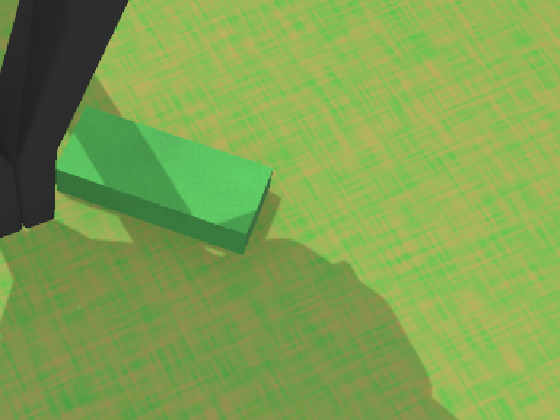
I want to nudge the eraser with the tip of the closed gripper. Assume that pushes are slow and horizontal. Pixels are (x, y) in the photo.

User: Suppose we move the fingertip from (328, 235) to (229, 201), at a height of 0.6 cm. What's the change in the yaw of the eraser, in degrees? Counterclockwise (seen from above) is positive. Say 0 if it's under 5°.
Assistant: 0
